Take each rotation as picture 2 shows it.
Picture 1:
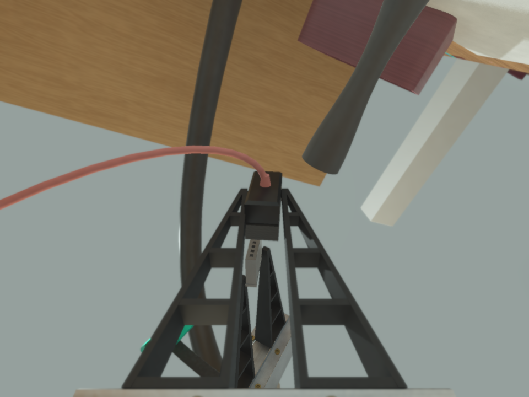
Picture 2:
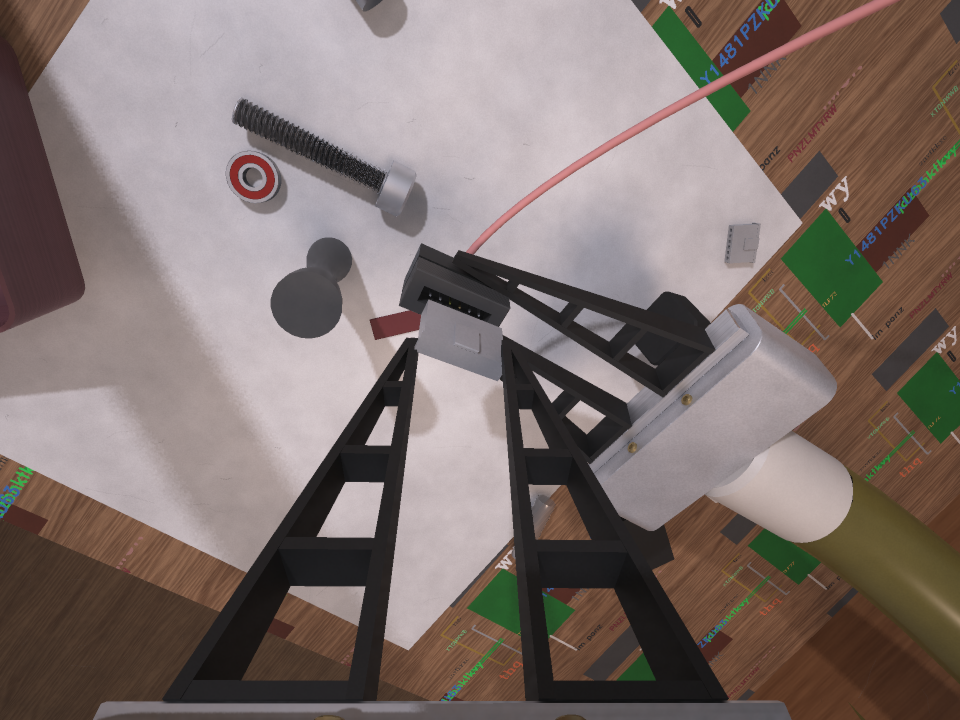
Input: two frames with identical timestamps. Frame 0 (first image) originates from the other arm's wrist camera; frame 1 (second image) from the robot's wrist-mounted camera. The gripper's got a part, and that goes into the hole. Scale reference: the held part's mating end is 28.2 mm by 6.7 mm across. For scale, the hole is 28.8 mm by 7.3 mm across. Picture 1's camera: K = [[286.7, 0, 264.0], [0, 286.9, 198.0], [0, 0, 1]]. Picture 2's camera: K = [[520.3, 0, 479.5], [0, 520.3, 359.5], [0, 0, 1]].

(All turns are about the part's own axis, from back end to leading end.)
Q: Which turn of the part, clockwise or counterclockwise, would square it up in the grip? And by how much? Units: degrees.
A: counterclockwise, 23°
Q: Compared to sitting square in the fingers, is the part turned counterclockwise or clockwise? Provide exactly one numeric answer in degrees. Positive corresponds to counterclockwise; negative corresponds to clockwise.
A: -23
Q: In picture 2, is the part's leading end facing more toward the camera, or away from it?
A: away
